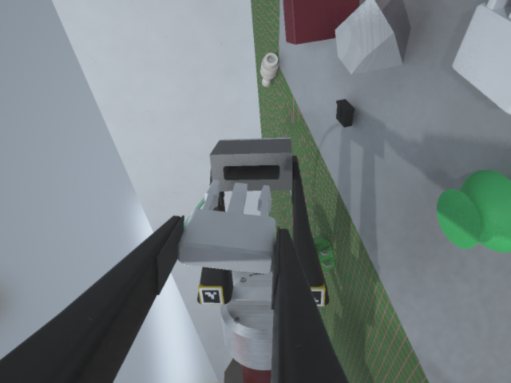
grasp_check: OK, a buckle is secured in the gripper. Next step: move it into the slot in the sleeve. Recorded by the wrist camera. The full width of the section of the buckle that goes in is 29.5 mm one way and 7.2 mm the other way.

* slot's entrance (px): (251, 172)
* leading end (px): (240, 189)
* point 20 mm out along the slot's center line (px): (248, 187)
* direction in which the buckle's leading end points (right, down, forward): [0.07, -0.49, 0.87]
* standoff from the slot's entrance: 24 mm
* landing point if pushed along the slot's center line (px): (245, 171)
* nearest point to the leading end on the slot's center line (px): (247, 190)
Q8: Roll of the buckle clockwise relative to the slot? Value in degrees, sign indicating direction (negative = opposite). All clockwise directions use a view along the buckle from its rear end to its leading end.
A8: 8
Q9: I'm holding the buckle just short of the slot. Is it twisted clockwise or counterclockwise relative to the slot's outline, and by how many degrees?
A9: Clockwise, 8 degrees.
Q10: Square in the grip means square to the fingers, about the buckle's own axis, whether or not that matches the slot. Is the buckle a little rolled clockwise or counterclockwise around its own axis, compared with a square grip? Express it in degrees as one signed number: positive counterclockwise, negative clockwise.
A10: 0
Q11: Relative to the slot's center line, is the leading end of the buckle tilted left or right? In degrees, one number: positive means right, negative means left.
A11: -2
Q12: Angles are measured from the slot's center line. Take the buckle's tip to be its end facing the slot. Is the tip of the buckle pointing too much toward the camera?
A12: Yes
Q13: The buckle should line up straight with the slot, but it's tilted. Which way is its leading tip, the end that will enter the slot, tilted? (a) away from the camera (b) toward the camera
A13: b
